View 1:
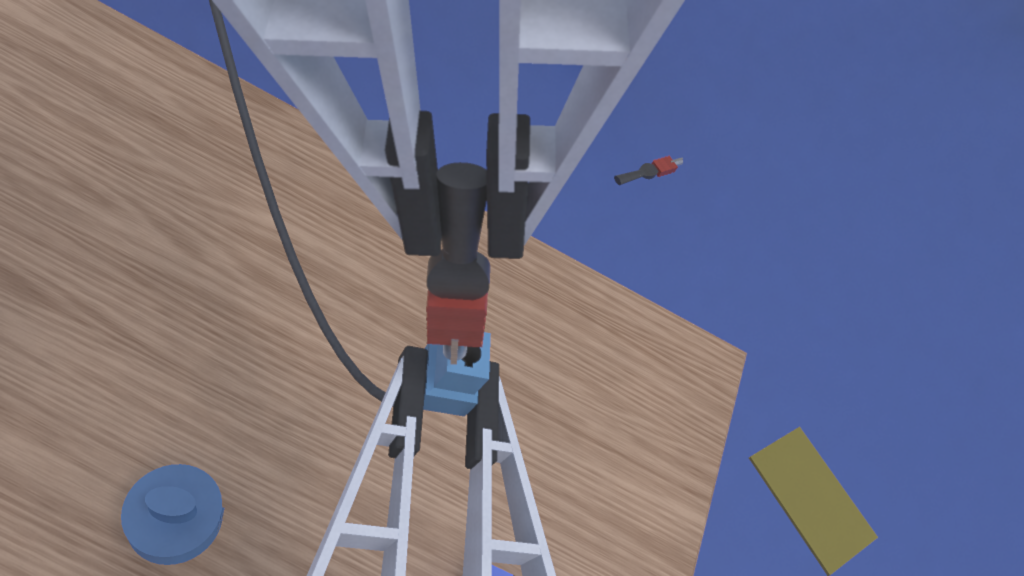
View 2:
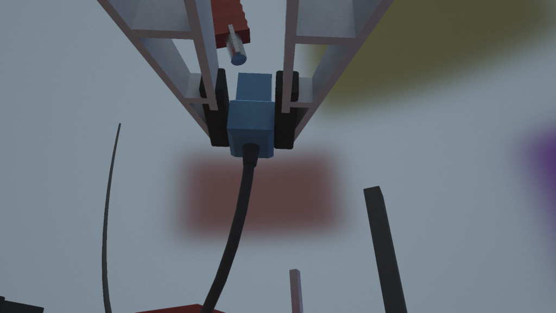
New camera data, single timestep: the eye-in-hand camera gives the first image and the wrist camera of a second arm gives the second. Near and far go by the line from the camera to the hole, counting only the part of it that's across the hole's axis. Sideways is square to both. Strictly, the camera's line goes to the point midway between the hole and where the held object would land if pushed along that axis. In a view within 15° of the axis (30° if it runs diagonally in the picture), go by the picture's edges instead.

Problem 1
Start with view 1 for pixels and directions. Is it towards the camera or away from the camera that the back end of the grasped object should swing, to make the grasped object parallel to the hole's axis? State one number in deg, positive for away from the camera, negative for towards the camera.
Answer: 10.3

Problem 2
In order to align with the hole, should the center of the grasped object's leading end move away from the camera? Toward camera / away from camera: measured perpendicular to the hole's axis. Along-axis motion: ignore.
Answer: Yes

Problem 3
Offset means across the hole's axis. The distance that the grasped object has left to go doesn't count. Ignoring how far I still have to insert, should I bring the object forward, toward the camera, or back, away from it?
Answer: I should bring it back.
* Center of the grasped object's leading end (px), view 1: (454, 350)
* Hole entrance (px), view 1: (469, 351)
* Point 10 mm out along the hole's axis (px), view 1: (483, 334)
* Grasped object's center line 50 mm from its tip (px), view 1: (461, 229)
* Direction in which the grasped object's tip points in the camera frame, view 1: [-0.09, 0.49, 0.87]
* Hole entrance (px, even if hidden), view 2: (255, 85)
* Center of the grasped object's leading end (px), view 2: (238, 60)
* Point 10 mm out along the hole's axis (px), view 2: (257, 63)
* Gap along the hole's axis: 7.3 mm
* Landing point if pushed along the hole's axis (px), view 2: (237, 77)
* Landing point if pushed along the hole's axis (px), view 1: (445, 362)
